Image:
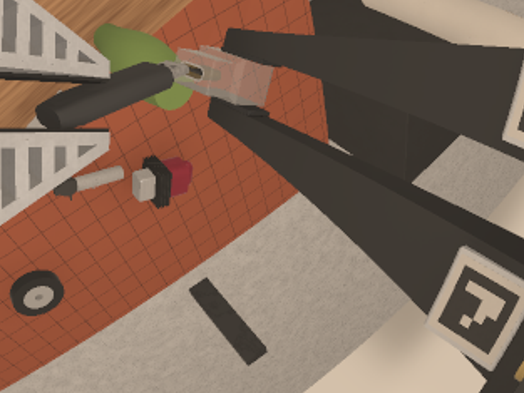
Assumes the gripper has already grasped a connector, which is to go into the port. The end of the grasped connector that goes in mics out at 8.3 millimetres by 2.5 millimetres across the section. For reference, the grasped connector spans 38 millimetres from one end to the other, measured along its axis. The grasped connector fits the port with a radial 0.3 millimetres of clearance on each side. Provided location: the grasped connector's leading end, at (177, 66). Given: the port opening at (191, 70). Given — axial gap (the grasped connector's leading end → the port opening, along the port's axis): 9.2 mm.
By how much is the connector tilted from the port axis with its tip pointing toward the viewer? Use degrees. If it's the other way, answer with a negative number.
-6
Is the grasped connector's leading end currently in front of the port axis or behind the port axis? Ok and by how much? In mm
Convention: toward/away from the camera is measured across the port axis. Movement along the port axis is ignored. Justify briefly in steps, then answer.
Tip at (177, 66), port at (191, 70)
Gap along the axis ≈ 9.2 mm
Pushed straight in, it lands at (204, 69)
Its miss has a component of 12.8 px toward the viewer
Scale that way ≈ 2.64 px/mm
Offset = 12.8 / 2.64 = 4.8 mm
Answer: 4.8 mm in front
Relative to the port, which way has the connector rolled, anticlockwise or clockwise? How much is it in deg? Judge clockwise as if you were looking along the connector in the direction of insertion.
4 deg anticlockwise
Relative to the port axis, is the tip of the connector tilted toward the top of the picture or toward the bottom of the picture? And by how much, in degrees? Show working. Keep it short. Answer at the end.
Tip at (177, 66)
30 mm back along its center line: (79, 105)
If it were straight, that would be at (68, 56)
The difference has a component of 47.4 px toward the bottom of the picture
At about 4.8 px/mm, that's 47.4 / 4.8 = 9.9 mm
Its back end leans asin(9.9 / 30) = 19° that way, so its tip points toward the top of the picture
Answer: 19 deg up
